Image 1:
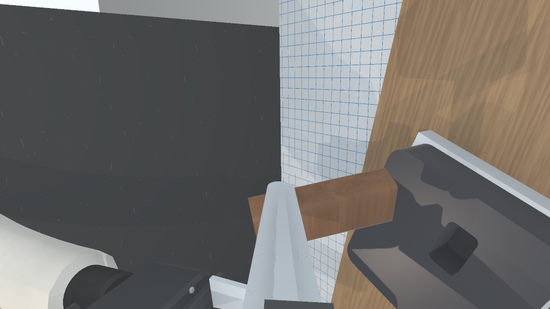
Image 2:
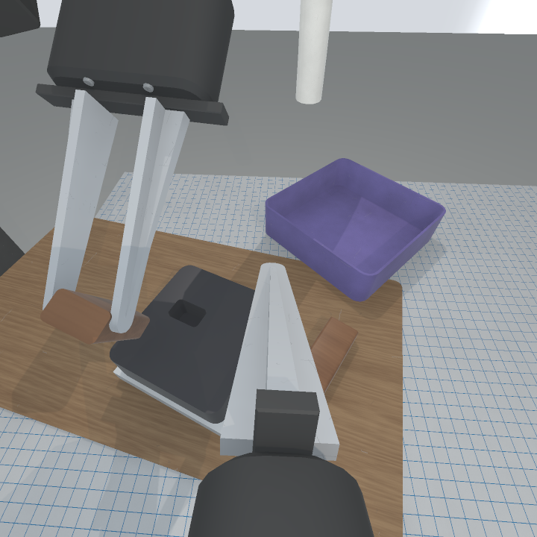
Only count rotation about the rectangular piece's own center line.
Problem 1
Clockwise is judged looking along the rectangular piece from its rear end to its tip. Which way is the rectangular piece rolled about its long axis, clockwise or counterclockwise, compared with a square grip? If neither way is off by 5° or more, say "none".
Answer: Clockwise

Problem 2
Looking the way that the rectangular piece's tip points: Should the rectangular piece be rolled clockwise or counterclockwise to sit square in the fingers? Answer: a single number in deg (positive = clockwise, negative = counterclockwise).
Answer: -15

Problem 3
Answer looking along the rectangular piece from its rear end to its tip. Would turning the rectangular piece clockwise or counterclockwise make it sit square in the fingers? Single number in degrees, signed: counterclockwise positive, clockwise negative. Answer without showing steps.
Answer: 15

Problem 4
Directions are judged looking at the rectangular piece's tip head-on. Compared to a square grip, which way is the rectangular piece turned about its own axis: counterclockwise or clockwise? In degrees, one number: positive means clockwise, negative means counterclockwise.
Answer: -15
